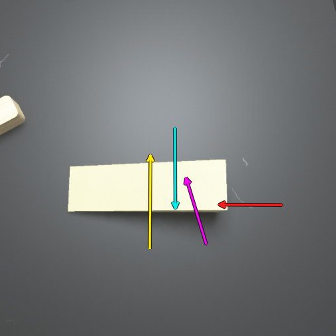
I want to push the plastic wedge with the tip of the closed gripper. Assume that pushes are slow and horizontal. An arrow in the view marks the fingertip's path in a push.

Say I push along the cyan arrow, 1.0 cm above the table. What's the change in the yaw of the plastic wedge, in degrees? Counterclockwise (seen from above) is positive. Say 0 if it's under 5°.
-35
